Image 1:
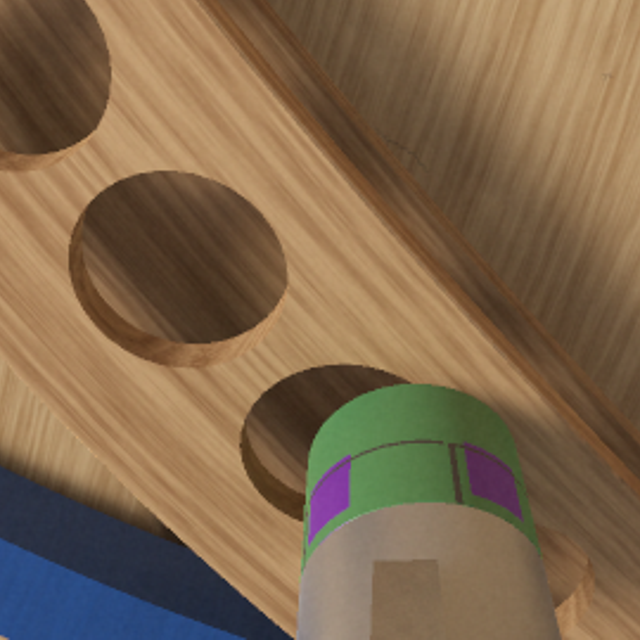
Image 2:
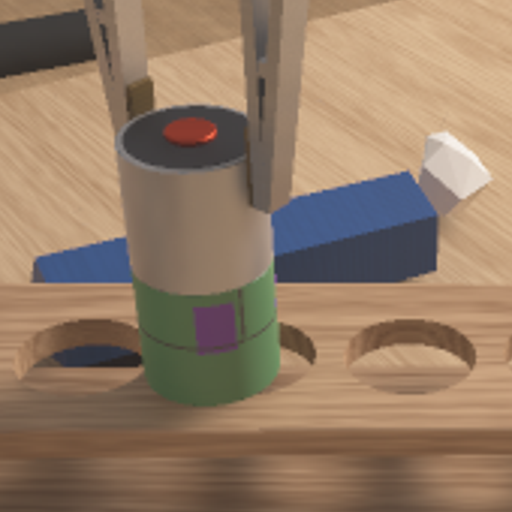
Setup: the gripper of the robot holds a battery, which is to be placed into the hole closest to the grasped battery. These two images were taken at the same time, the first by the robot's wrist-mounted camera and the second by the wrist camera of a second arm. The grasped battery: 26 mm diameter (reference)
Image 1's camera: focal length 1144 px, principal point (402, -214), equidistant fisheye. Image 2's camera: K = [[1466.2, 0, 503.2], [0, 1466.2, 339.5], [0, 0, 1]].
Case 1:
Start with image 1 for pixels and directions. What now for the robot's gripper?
Move the battery 8.3 mm left and 1.5 mm to the near side. Then push it straight in.
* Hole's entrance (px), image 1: (346, 451)
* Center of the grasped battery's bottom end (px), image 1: (413, 467)
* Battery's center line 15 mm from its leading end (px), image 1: (418, 538)
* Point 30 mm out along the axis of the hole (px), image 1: (338, 604)
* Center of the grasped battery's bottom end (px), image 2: (213, 366)
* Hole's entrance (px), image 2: (248, 355)
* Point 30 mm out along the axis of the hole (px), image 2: (240, 223)
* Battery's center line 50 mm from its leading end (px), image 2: (190, 135)
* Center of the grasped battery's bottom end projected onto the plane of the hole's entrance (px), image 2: (213, 372)
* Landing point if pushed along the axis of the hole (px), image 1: (412, 461)

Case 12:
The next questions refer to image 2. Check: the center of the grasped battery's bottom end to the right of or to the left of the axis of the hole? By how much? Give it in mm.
Left, 7.0 mm
